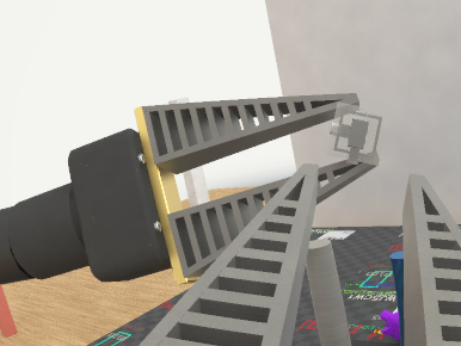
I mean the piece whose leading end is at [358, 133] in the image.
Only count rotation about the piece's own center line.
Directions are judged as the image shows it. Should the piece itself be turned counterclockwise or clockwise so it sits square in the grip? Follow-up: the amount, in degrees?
Counterclockwise, 30°

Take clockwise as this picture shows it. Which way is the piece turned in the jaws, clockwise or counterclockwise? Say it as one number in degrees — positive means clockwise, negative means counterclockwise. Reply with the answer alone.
+30

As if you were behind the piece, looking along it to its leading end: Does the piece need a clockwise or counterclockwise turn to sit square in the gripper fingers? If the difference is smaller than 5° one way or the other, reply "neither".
Clockwise

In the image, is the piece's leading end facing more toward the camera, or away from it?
Toward

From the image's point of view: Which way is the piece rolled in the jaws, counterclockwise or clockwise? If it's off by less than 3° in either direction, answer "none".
Clockwise
